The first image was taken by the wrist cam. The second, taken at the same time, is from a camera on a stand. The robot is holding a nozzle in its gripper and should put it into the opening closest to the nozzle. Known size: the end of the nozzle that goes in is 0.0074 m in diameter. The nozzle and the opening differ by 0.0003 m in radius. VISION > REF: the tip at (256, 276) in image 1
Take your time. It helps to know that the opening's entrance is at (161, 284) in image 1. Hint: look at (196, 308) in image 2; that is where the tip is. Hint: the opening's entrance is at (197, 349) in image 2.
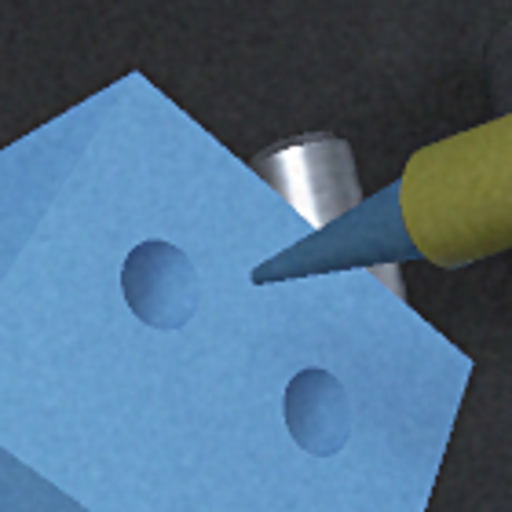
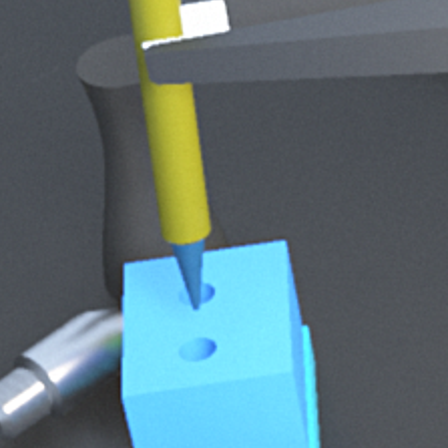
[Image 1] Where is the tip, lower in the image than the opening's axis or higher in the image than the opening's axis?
Lower

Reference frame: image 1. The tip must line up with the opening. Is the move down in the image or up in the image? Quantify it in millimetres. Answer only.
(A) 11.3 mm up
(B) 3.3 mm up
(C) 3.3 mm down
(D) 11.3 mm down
B

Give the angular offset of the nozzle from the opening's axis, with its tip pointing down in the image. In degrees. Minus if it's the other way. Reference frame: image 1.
-7
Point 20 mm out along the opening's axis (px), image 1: (339, 184)
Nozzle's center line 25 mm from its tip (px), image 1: (502, 183)
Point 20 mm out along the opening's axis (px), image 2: (181, 275)
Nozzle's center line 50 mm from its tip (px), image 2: (168, 100)
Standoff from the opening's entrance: 8.4 mm
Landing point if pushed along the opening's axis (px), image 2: (203, 339)
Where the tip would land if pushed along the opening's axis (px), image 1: (182, 317)
